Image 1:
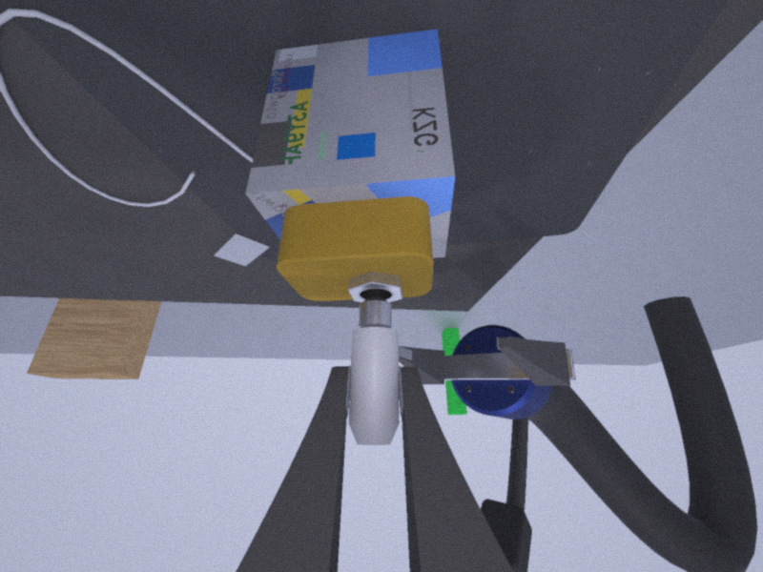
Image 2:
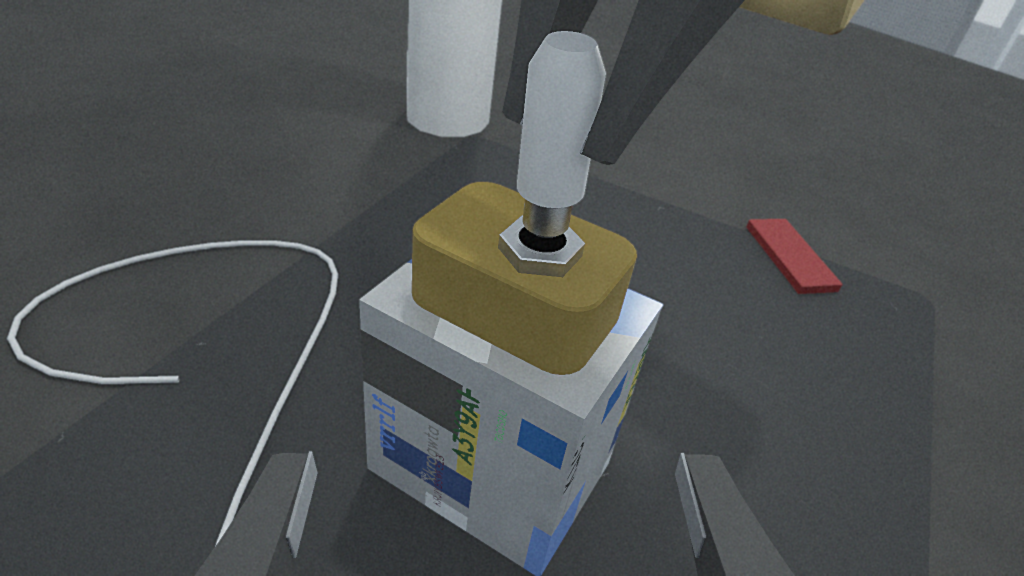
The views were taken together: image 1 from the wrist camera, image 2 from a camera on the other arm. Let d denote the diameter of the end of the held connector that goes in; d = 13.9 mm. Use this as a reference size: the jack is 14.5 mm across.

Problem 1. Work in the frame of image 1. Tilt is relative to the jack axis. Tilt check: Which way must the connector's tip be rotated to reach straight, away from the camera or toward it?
The tip must be rotated 2.6° away from the camera.
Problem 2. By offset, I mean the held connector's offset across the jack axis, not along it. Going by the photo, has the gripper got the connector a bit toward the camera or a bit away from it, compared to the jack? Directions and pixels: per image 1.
A bit toward the camera, 0.7 mm.
